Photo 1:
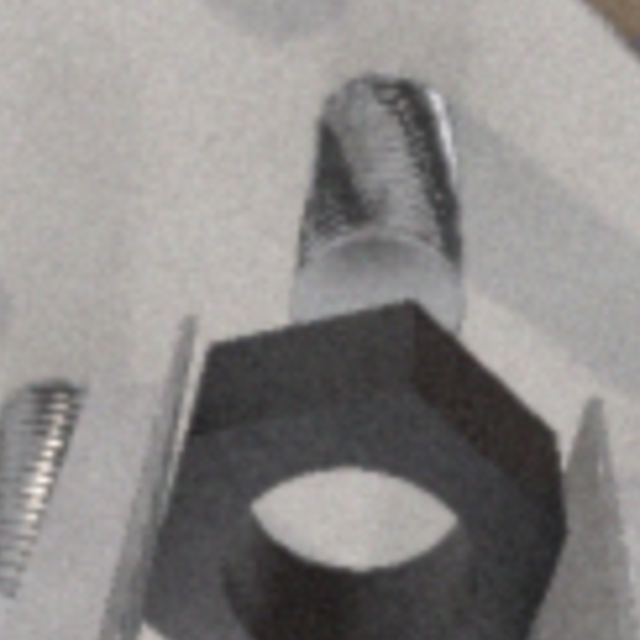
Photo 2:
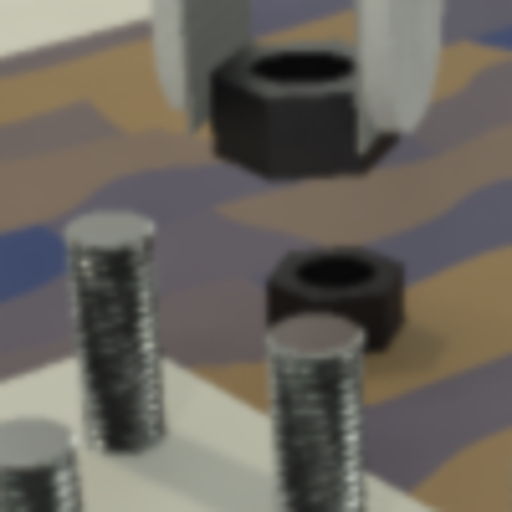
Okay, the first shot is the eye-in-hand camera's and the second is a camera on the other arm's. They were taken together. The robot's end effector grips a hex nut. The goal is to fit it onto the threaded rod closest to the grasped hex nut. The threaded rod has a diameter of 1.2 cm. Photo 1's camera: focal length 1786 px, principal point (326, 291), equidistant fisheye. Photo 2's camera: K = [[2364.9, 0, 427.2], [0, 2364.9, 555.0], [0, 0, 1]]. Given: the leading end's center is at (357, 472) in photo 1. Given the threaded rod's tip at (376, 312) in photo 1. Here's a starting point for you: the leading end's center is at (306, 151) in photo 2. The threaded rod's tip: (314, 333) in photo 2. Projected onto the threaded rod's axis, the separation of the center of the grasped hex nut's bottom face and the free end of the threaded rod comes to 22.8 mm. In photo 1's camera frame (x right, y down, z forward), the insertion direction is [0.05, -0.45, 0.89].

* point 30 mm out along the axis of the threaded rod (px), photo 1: (360, 577)
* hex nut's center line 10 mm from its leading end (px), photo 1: (350, 576)
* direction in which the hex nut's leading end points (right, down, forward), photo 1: [0.05, -0.43, 0.90]
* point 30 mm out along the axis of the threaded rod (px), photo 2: (306, 98)
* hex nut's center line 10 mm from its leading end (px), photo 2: (303, 68)
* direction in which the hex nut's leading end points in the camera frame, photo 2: [0.00, 0.87, 0.50]
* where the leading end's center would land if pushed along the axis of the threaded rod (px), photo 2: (312, 327)
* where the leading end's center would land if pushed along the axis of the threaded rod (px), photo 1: (370, 286)

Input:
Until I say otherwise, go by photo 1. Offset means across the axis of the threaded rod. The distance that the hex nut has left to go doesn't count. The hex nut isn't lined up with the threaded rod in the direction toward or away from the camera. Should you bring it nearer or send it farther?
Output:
Farther

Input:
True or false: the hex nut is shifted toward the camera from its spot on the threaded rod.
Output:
True

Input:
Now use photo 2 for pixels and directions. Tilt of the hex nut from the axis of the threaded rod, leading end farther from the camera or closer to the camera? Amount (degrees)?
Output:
0.9 degrees closer

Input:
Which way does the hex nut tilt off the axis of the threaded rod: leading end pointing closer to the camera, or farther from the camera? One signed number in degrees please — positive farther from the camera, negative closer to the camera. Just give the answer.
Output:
-0.9

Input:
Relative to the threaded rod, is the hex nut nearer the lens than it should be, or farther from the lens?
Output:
Farther

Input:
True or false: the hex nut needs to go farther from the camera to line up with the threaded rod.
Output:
False
